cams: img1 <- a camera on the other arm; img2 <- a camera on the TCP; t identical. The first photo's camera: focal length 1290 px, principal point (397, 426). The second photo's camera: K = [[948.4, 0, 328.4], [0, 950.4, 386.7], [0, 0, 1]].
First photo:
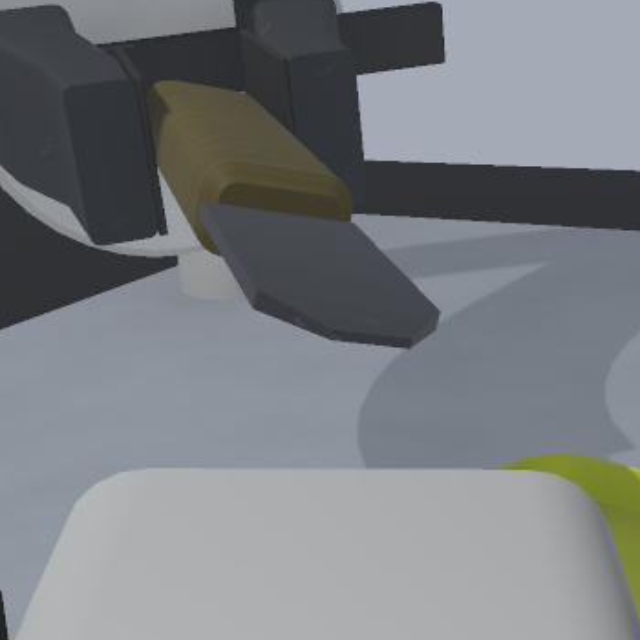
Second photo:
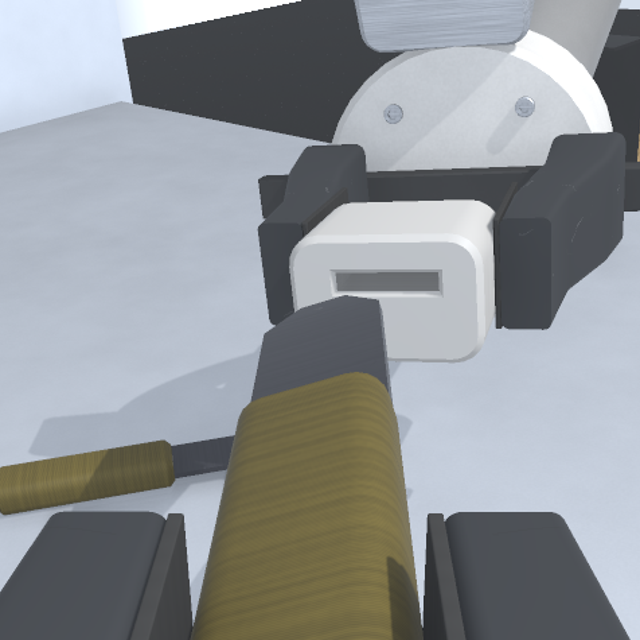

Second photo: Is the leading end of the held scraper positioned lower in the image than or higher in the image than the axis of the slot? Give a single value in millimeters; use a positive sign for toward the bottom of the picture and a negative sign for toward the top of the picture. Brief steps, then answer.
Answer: Tip at (323, 304), slot at (385, 283)
Gap along the axis ≈ 28.9 mm
Pushed straight in, it lands at (369, 250)
Its miss has a component of 31.1 px toward the top of the picture
Scale that way ≈ 5.2 px/mm
Offset = 31.1 / 5.2 = 6.0 mm
So: -6.0

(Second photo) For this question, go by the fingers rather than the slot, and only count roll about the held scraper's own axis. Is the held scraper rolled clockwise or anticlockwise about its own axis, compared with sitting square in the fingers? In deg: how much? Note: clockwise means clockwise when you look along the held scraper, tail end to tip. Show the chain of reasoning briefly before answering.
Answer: Across its tip, its midline runs from (301, 311) to (346, 297)
Square in the fingers, that would run from (300, 304) to (347, 304)
So it's rolled about 17° anticlockwise
So: anticlockwise, 17°

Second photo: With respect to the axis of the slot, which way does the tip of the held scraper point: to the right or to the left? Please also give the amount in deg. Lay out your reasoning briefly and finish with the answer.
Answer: Tip at (323, 304)
50 mm back along its center line: (316, 461)
If it were straight, that would be at (193, 457)
The difference has a component of 118.1 px to the right
At about 8.59 px/mm, that's 118.1 / 8.59 = 13.7 mm
Its tail end leans asin(13.7 / 50) = 16° that way, so its tip points to the left
So: left, 16°

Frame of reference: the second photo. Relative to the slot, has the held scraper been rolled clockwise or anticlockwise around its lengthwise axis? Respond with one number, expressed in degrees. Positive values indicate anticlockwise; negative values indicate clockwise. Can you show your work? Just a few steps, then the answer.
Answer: Across its tip, its midline runs from (301, 311) to (346, 297)
Matched to the slot, that would run from (300, 306) to (346, 302)
So it's rolled about 12° anticlockwise
So: 12
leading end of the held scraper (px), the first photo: (372, 339)
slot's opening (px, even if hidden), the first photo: (331, 575)
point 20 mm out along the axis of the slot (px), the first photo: (340, 448)
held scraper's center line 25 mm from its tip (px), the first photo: (307, 258)
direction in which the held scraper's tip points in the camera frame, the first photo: [0.29, 0.40, -0.87]
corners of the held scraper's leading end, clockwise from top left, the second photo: (300, 308), (345, 294), (346, 300), (302, 313)
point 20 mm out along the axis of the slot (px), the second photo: (357, 321)
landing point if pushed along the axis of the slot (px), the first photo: (368, 496)

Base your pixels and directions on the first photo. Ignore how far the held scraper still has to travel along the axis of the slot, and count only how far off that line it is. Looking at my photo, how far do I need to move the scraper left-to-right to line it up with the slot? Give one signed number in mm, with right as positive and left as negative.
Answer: -2.3 mm

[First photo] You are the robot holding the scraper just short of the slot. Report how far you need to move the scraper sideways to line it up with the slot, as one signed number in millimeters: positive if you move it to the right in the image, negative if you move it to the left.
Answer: -2.3 mm

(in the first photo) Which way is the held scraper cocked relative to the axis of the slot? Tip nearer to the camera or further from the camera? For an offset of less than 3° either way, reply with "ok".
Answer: ok

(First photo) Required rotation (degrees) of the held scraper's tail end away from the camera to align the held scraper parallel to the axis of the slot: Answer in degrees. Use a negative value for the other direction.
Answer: -2
